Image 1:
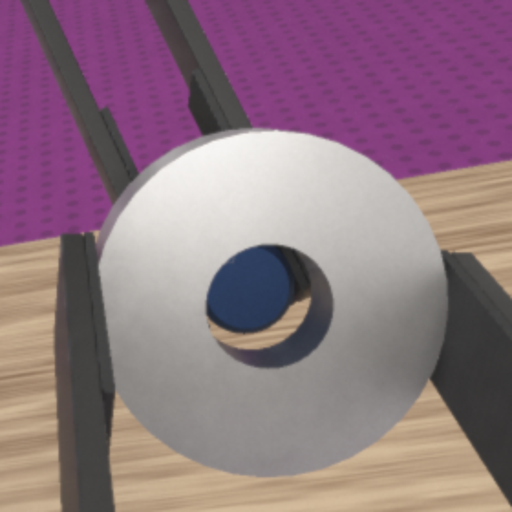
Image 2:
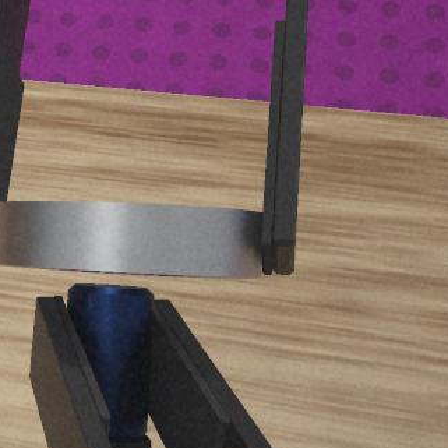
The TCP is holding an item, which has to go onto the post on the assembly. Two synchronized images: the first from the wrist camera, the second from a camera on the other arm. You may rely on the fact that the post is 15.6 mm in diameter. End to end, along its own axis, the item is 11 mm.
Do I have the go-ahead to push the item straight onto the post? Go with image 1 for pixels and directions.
Yes. It's lined up and straight, so push it straight on.
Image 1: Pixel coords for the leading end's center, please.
(251, 291)
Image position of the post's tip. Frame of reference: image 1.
(247, 287)
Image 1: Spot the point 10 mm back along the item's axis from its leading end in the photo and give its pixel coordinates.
(267, 304)
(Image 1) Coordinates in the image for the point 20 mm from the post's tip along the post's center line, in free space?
(279, 315)
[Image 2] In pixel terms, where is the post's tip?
(110, 285)
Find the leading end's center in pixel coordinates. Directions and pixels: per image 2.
(111, 269)
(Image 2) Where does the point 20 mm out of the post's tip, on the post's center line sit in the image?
(116, 180)
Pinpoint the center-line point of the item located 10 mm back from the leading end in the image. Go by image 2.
(114, 216)
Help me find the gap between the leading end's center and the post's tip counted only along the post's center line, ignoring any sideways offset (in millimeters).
3.1 mm
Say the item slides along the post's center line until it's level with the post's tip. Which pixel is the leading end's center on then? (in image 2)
(110, 285)
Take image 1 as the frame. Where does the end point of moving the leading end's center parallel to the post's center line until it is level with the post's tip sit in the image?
(247, 287)
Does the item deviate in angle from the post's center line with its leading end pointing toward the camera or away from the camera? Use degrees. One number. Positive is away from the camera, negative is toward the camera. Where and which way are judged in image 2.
0.0
